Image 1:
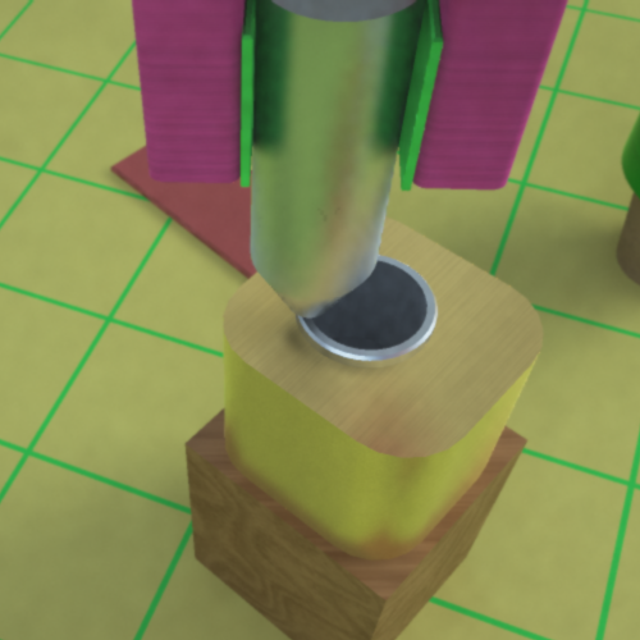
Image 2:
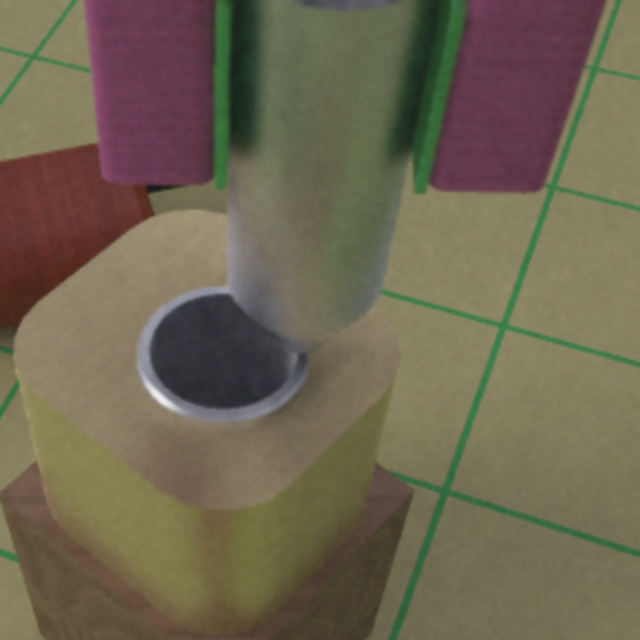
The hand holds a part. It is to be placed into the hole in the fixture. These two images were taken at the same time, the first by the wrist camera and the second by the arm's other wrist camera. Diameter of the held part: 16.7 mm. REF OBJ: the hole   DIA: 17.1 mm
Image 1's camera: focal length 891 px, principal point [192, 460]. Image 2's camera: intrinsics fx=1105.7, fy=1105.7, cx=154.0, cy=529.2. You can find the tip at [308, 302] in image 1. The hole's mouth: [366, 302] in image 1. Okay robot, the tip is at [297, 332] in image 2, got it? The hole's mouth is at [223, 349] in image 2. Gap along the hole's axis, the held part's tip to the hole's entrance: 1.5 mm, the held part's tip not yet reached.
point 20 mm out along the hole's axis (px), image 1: [387, 195]
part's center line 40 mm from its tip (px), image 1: [335, 37]
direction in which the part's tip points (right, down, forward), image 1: [0.04, 0.53, 0.84]
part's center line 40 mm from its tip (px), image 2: [333, 20]
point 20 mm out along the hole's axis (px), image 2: [225, 219]
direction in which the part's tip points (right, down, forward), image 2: [0.04, 0.49, 0.87]
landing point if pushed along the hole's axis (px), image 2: [296, 341]
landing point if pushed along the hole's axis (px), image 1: [307, 309]

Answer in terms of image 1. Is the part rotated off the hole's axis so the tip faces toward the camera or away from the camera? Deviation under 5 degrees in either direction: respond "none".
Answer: none

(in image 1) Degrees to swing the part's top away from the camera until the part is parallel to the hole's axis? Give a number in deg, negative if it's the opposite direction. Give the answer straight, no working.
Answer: -1

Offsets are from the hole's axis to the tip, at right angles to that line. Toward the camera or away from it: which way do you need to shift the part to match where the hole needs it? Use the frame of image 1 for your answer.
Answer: Away

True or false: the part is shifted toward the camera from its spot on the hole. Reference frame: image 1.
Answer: True

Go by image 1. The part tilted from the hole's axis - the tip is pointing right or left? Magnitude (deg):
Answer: 0 degrees

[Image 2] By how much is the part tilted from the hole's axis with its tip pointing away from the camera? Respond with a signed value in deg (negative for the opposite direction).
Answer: 1

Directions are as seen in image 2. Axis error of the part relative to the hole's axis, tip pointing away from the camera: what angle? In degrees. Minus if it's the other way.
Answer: 1

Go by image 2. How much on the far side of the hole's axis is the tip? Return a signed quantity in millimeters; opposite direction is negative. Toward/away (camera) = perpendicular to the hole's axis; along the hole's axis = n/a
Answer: 1.7
